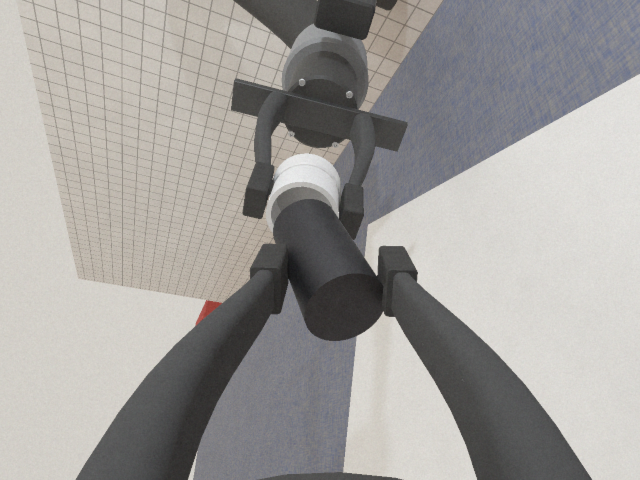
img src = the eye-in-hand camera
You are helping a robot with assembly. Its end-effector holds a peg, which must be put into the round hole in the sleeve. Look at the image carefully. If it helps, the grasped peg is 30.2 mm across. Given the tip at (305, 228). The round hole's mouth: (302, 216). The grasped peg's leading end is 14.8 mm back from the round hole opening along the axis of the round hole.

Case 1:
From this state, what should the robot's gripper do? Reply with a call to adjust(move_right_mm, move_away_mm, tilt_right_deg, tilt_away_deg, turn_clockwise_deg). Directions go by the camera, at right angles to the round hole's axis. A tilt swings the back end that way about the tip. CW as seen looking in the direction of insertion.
adjust(-2.4, 1.0, -18, -1, 0)
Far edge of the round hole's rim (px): (298, 243)
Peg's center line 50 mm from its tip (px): (340, 297)
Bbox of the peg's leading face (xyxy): [272, 199, 337, 256]
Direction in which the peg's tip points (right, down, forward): [-0.28, -0.52, 0.81]
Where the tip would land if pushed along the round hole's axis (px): (307, 214)
